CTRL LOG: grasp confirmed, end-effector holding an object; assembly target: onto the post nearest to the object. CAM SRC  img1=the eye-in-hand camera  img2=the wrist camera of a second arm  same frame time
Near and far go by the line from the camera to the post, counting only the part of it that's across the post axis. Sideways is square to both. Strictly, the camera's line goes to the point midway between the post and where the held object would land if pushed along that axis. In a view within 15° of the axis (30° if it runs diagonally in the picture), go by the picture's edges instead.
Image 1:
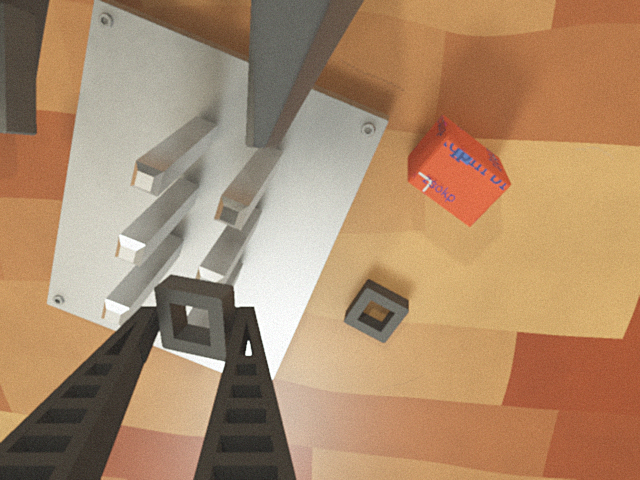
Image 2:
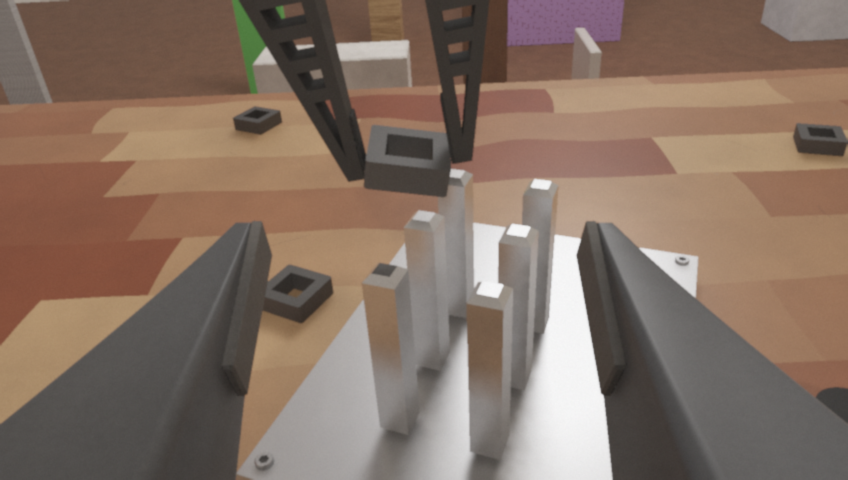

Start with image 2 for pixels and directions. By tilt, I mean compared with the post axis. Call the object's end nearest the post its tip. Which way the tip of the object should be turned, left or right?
It should be turned to the right.
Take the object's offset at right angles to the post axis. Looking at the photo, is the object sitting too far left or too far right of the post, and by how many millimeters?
Too far left, 3.8 mm
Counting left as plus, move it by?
-3.8 mm
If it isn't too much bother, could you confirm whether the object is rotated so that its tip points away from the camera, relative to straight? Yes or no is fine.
Yes
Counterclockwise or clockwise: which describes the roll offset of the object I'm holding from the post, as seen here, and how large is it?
Counterclockwise, 21°.
